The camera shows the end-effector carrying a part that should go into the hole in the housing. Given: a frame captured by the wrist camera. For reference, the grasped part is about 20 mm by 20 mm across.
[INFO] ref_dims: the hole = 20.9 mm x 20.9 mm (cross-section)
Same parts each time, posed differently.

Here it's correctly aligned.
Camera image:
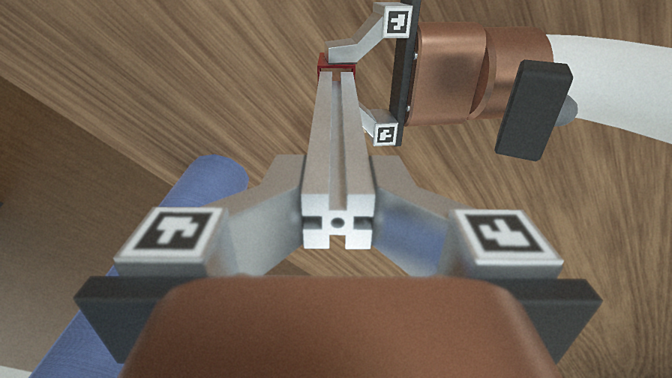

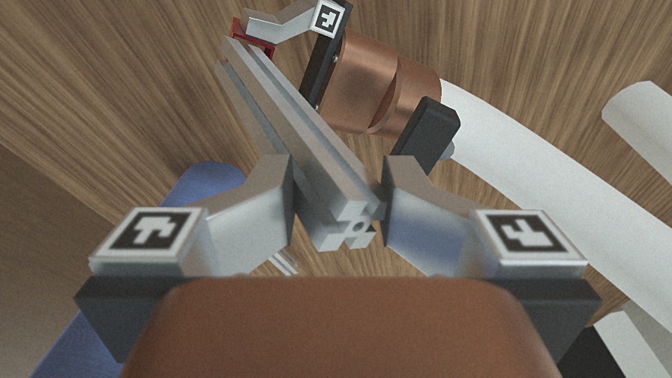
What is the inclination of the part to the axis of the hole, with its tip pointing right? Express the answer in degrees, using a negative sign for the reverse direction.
-15
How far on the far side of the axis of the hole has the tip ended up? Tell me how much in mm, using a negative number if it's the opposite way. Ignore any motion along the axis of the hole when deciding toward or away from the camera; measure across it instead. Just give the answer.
-2
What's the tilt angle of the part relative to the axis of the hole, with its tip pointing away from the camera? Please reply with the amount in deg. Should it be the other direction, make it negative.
-4
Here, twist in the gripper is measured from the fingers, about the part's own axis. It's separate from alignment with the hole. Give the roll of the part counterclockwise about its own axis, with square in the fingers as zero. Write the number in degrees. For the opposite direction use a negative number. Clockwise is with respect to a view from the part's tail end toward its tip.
-29
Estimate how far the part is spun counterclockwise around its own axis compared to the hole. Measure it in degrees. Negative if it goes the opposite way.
-4
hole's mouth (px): (248, 61)
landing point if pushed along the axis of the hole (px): (236, 56)

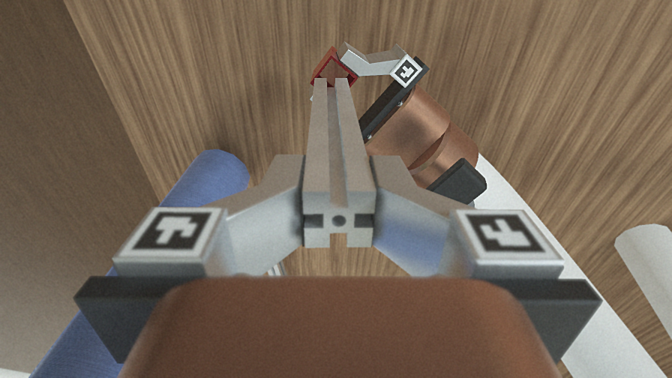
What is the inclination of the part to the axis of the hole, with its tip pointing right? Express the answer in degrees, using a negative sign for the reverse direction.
-2
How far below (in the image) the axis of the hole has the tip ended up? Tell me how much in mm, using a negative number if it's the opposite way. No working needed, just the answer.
2
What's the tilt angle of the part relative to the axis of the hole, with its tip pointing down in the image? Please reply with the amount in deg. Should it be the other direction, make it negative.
1
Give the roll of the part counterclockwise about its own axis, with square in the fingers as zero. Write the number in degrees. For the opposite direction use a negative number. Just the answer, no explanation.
0
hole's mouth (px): (333, 80)
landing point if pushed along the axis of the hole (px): (331, 83)

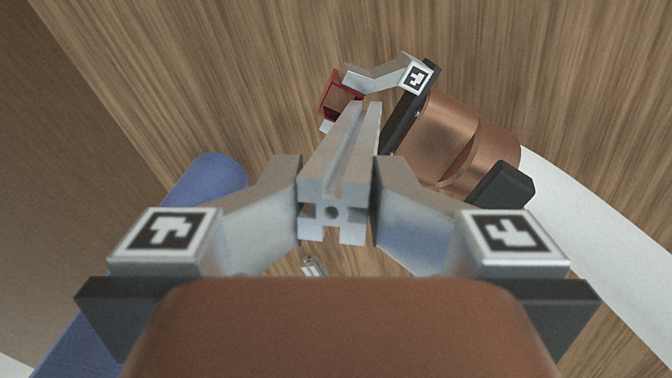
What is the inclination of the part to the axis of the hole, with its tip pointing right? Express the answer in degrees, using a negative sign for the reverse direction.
6
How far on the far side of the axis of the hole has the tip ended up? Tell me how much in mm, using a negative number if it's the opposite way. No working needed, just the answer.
6
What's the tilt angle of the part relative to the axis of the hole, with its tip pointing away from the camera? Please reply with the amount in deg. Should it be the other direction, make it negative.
7
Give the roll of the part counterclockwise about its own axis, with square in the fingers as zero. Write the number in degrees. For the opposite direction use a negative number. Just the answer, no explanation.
-1
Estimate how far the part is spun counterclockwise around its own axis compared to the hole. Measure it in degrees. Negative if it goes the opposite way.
25
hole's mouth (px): (339, 106)
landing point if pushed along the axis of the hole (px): (365, 114)

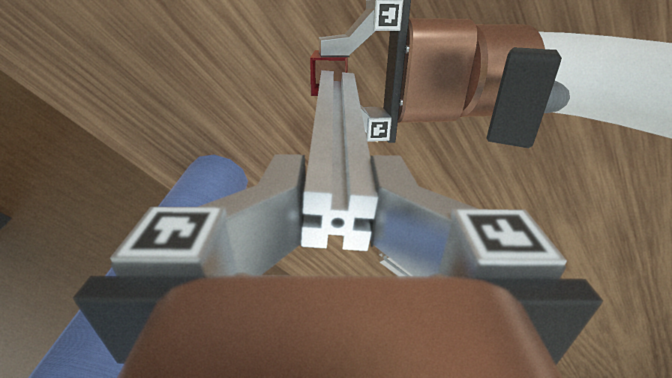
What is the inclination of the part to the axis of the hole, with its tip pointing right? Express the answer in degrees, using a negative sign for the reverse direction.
-1
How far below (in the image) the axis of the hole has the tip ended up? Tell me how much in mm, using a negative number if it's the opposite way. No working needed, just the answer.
4
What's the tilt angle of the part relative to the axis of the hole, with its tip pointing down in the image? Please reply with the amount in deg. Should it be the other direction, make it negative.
-4
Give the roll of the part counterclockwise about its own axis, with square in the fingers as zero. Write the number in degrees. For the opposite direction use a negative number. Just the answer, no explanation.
-5
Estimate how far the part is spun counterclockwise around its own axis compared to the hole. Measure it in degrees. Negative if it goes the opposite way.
-5
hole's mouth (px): (328, 77)
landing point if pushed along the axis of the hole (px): (336, 84)

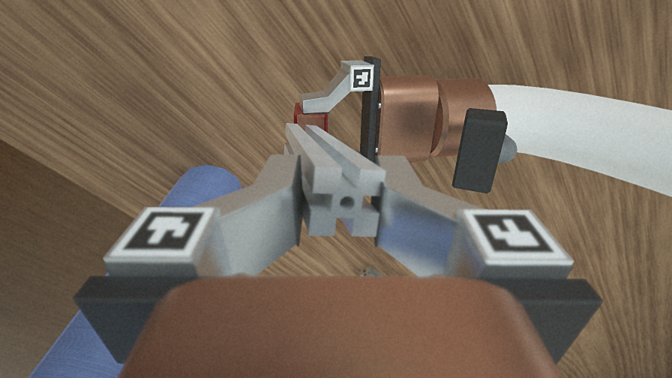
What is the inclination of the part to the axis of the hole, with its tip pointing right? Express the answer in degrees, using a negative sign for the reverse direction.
-7
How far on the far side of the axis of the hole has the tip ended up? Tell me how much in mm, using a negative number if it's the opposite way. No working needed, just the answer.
-1
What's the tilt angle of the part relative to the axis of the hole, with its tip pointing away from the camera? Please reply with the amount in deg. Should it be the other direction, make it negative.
11
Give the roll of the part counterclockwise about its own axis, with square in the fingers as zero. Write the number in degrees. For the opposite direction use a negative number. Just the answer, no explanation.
-6
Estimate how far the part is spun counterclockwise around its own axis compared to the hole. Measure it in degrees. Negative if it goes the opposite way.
-8
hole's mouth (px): (311, 132)
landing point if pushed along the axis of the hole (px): (300, 130)

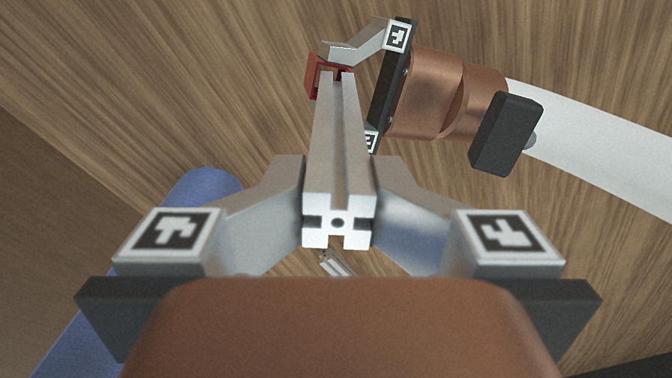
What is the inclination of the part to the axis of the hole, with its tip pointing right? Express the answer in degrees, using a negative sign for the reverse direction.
11
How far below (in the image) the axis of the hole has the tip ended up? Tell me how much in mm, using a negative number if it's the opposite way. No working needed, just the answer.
1
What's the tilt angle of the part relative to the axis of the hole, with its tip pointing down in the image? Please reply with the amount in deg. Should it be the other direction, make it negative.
-3
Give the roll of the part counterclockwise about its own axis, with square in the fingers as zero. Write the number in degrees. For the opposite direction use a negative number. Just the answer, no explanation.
-3
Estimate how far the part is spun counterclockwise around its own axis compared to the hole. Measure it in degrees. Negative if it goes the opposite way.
10
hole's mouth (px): (331, 84)
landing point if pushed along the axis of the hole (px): (333, 85)

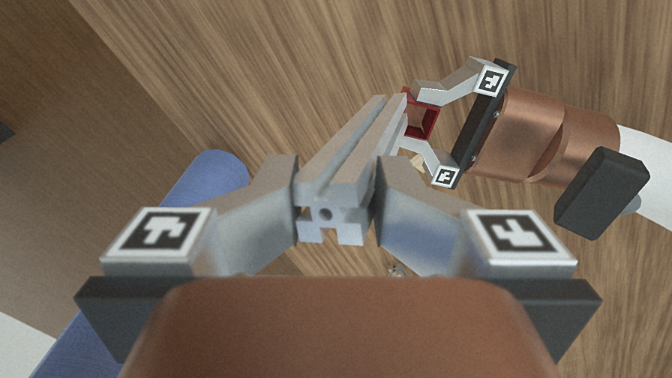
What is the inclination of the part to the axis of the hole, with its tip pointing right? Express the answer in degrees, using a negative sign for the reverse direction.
8
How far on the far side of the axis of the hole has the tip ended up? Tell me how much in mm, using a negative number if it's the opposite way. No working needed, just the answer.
-17
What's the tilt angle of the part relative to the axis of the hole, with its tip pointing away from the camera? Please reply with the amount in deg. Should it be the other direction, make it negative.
6
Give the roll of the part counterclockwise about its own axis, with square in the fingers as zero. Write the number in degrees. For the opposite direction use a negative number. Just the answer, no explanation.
9
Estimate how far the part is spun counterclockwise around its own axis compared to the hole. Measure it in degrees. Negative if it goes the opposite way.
22
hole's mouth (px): (417, 121)
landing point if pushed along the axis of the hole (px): (390, 103)
